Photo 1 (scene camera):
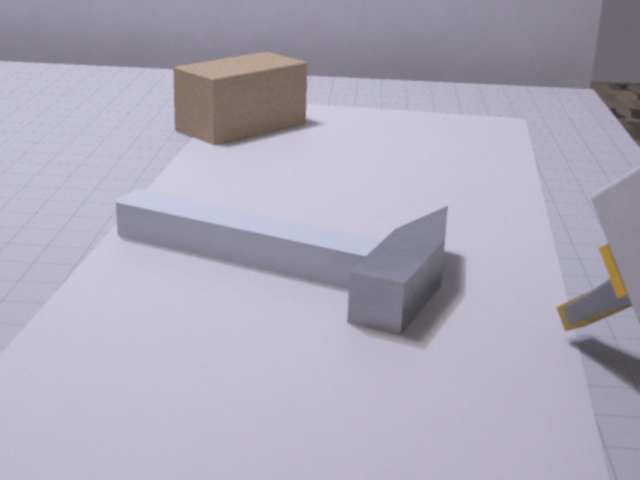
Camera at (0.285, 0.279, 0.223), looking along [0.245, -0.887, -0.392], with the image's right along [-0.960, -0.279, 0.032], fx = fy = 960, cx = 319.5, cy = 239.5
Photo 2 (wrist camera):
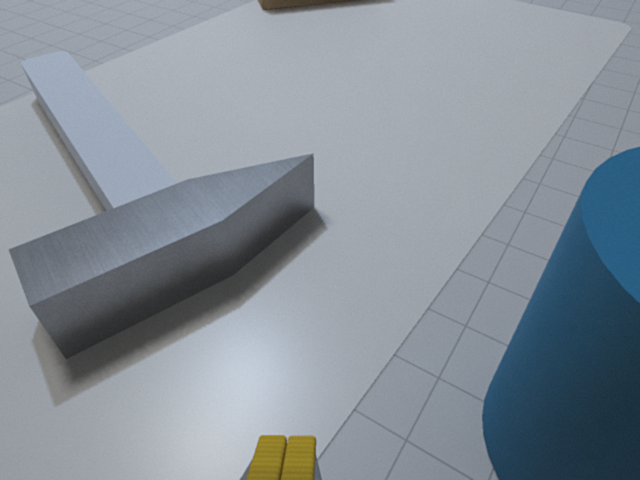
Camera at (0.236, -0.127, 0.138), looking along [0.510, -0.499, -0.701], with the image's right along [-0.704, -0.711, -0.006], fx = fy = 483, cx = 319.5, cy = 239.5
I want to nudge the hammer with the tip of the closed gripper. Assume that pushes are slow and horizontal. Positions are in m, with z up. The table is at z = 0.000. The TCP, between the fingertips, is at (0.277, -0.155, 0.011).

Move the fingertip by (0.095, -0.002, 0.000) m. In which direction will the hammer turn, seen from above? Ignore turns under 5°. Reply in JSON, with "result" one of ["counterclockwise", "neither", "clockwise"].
{"result": "clockwise"}
